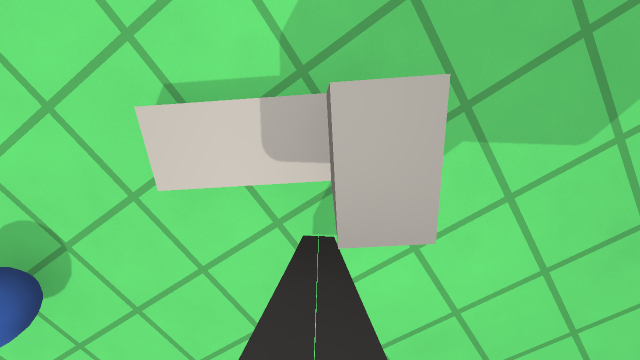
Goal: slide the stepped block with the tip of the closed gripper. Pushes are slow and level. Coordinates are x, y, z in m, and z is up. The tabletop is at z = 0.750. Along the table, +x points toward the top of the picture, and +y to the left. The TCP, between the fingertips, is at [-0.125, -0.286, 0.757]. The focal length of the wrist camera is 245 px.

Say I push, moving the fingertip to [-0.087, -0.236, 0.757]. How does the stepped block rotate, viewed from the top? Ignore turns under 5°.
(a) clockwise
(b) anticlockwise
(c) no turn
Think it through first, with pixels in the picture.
The push goes from [318, 244] to [190, 158].
In the picture, it goes mostly left.
The center of mass is at [305, 144]. Projected to the push's height, it's at [308, 138].
The push's line passes below the center of mass.
Pushing left, below the center of mass, turns it clockwise.
Answer: a

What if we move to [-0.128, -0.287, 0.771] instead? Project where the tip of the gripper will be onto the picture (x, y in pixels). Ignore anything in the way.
[320, 273]

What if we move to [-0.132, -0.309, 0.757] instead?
[371, 258]
